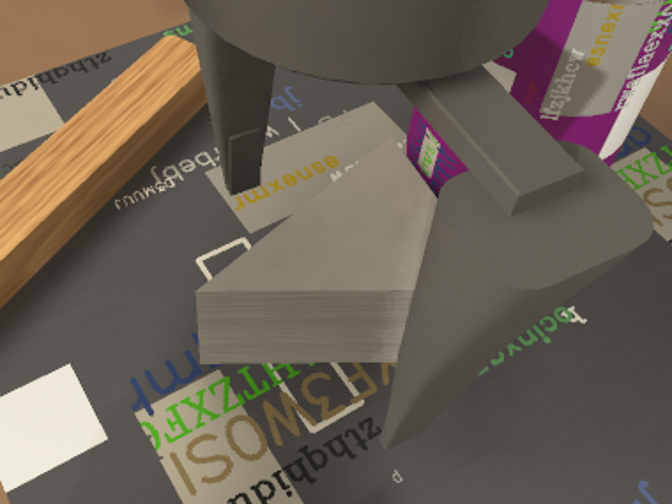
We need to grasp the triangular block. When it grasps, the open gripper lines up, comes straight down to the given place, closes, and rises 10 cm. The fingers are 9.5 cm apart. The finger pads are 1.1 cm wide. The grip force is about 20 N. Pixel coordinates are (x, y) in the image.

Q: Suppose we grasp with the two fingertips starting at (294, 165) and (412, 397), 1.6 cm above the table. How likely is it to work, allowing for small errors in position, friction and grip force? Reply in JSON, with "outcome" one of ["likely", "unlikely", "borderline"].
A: {"outcome": "likely"}
